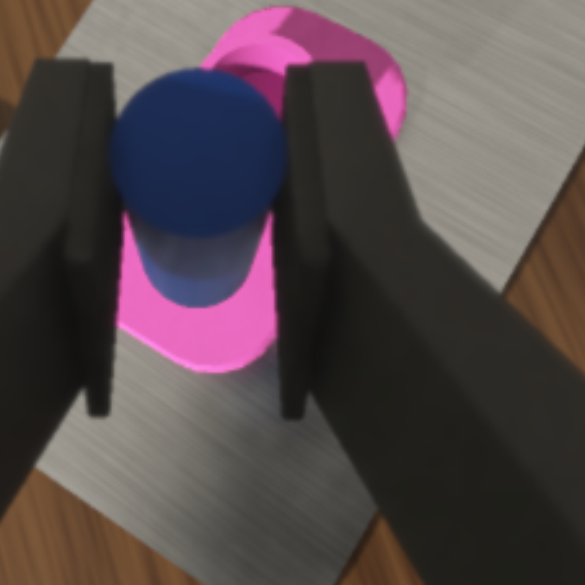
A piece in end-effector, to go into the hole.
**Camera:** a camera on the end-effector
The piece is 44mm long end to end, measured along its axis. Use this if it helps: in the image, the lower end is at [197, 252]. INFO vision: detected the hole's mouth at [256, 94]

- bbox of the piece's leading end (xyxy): [141, 197, 253, 308]
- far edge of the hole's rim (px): [236, 48]
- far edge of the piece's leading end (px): [178, 200]
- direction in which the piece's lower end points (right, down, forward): [0.01, 0.21, 0.98]
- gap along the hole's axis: 15 mm
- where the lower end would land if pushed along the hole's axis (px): [214, 277]
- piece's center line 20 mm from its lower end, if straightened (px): [167, 208]
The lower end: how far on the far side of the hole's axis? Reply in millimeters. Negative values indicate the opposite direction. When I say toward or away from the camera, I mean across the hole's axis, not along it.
-23
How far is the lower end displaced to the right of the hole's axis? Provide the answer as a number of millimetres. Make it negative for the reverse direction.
-15
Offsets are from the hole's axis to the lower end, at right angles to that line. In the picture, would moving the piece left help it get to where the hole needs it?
No
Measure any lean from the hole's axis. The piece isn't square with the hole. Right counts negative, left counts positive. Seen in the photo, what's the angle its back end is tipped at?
-7°
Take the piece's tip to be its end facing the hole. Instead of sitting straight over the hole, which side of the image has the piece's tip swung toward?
Left
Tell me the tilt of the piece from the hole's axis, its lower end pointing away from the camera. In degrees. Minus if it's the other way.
6
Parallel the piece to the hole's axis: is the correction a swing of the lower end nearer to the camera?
yes
